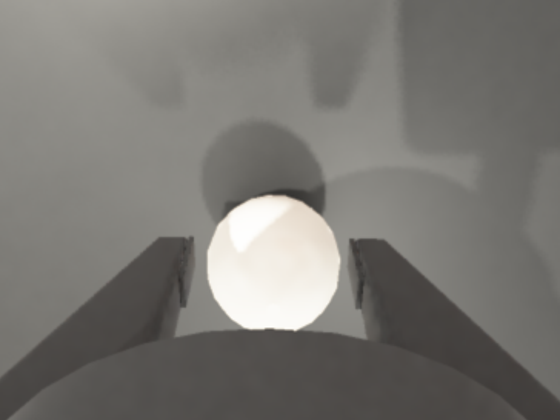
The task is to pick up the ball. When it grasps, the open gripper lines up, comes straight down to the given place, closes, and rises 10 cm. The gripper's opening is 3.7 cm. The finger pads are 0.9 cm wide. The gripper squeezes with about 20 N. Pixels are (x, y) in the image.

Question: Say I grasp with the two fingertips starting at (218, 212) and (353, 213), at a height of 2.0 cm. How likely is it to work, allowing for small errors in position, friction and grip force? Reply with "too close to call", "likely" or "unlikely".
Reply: unlikely
